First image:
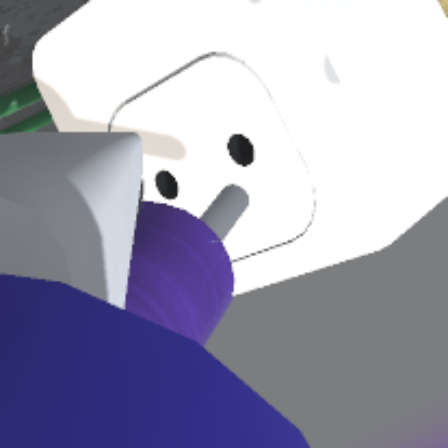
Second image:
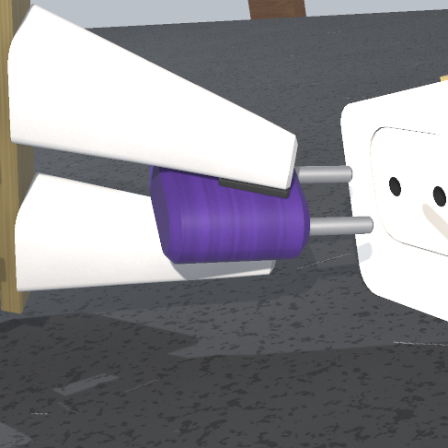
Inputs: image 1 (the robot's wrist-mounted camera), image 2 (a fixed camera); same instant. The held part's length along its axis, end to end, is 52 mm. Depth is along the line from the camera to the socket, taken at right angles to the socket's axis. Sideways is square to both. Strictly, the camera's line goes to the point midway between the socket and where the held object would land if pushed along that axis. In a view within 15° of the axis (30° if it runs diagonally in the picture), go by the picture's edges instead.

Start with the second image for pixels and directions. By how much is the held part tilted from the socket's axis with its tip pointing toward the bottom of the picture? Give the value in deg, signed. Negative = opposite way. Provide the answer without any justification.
14
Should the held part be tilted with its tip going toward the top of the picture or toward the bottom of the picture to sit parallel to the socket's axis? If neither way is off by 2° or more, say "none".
Up
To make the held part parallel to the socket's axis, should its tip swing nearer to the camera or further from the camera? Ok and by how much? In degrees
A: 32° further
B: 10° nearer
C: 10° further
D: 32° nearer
C
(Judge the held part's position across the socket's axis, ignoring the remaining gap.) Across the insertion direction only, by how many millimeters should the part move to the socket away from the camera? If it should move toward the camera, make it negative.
-6 mm
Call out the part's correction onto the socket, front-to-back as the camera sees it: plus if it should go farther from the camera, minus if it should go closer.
-6 mm
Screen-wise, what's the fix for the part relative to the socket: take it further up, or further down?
Take it further down on the screen.
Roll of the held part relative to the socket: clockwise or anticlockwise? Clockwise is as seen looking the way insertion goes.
Clockwise
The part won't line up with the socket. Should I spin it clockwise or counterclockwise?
Spin it 33° counterclockwise.
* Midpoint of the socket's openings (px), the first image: (202,168)
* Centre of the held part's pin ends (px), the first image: (175,187)
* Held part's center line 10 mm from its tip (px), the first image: (146,219)
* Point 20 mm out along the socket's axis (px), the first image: (116,215)
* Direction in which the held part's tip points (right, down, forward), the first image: [0.37, -0.30, 0.88]
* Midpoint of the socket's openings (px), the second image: (416,191)
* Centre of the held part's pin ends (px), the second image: (360,198)
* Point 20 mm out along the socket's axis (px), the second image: (352,210)
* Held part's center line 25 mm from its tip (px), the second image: (266,201)
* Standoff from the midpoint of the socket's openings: 1.3 cm
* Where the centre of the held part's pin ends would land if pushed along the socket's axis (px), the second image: (401,186)
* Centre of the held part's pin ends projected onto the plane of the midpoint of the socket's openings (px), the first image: (229,158)
